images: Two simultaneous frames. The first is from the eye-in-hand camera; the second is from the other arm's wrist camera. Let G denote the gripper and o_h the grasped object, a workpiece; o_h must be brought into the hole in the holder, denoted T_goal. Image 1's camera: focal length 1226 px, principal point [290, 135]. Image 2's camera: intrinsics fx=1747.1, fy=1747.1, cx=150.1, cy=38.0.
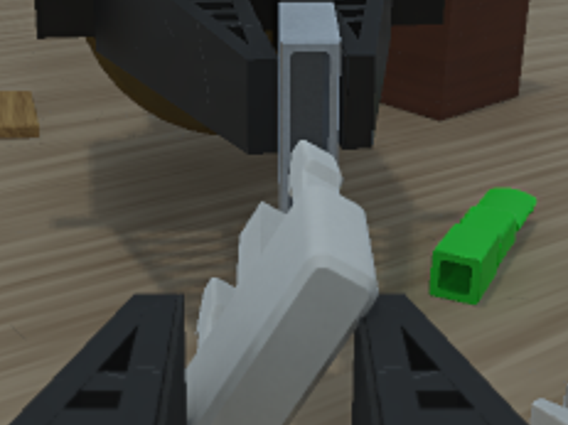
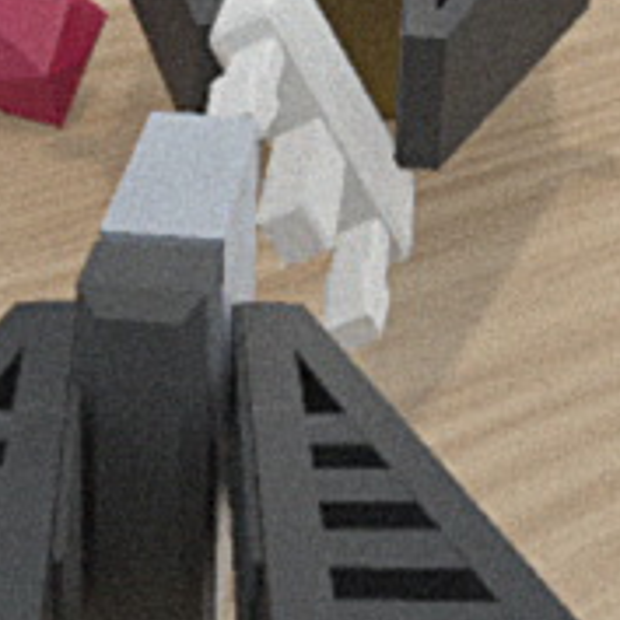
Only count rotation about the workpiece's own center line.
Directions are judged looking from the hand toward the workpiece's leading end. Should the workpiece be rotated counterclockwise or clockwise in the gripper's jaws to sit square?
counterclockwise

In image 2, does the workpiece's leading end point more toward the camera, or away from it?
toward
